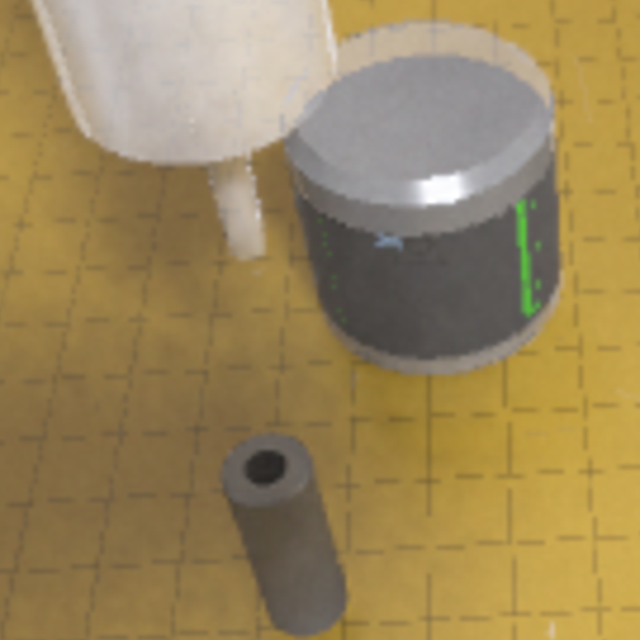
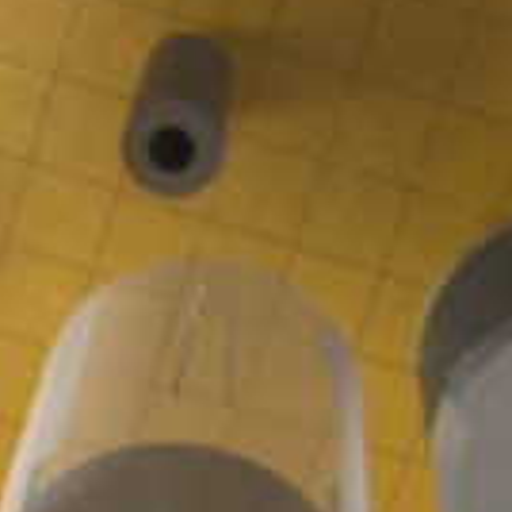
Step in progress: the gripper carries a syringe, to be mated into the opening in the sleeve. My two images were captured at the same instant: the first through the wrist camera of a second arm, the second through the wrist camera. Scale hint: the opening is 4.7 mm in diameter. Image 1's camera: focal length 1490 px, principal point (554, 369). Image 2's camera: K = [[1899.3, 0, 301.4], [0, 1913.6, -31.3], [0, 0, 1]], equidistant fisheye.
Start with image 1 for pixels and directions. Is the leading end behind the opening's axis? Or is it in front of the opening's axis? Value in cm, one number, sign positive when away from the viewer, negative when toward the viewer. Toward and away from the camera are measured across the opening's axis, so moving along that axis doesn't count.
0.54
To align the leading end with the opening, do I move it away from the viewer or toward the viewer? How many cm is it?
Toward, 0.54 cm
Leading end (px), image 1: (248, 246)
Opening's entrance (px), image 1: (265, 467)
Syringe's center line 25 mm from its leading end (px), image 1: (193, 35)
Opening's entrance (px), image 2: (171, 150)
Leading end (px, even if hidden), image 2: (215, 299)
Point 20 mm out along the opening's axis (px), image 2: (155, 217)
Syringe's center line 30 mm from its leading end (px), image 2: (193, 463)
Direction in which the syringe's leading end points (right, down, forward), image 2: [0.01, -0.20, 0.98]
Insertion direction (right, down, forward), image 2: [0.00, -0.19, 0.98]
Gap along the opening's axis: 2.69 cm
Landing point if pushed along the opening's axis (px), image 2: (227, 197)
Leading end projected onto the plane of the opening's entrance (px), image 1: (295, 418)
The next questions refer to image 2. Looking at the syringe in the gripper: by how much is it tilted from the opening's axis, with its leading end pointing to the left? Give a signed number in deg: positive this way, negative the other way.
0
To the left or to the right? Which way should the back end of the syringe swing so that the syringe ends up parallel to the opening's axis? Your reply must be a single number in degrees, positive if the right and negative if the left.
0
